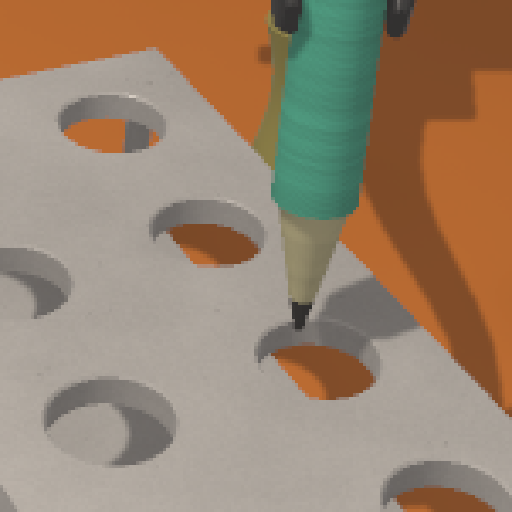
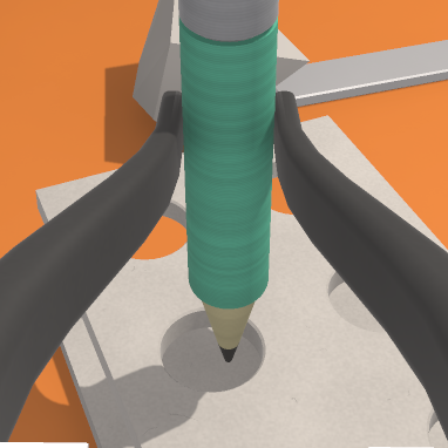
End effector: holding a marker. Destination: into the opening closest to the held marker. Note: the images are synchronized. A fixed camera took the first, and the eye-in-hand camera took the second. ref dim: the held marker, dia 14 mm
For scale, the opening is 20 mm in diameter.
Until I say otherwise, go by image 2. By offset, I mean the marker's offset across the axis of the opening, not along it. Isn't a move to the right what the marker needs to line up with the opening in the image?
No
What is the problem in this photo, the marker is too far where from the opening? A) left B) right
B
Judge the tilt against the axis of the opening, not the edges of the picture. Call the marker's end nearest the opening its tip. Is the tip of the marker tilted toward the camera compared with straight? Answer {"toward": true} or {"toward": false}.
{"toward": false}
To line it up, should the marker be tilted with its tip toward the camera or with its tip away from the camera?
Tilt it 5° with its tip toward the camera.
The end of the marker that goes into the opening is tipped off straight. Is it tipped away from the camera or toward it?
away
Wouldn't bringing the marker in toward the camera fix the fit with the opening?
No
